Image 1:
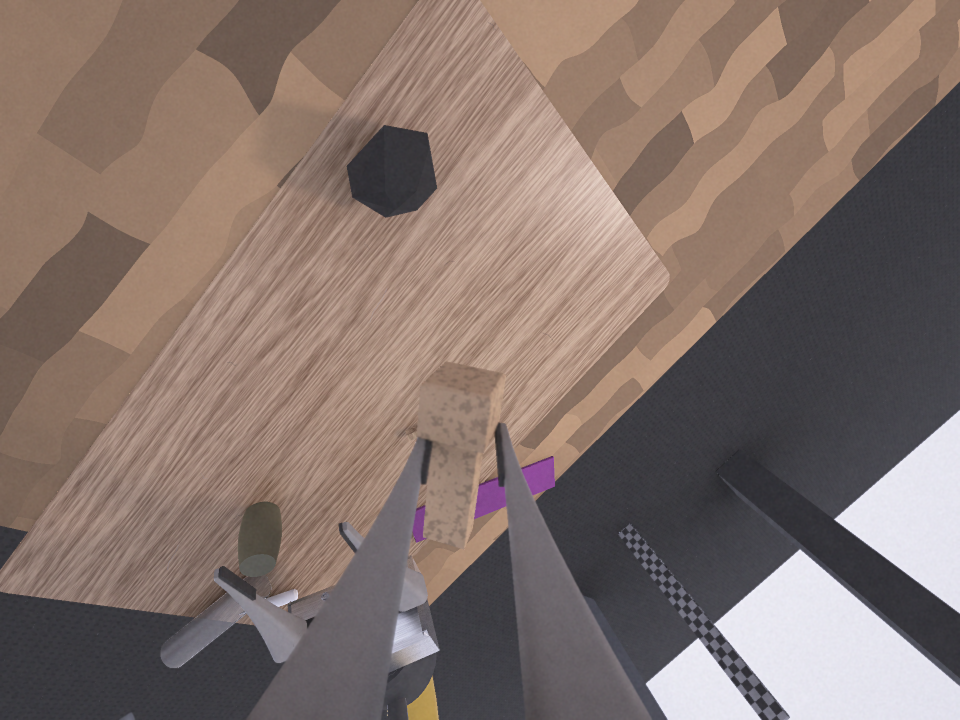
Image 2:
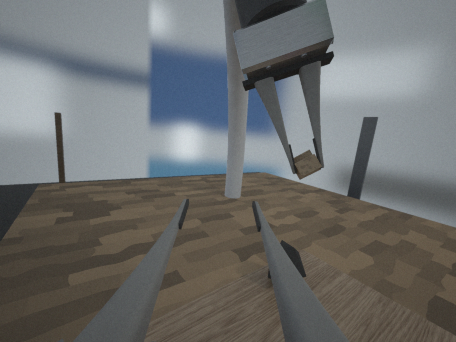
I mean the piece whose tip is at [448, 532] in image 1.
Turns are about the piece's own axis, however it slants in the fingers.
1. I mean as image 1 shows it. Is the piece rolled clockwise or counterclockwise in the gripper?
clockwise
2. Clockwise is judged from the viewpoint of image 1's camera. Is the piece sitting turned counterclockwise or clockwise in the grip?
clockwise
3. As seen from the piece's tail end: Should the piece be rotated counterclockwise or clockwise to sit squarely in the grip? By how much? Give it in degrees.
16 degrees counterclockwise
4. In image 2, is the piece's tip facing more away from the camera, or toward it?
toward
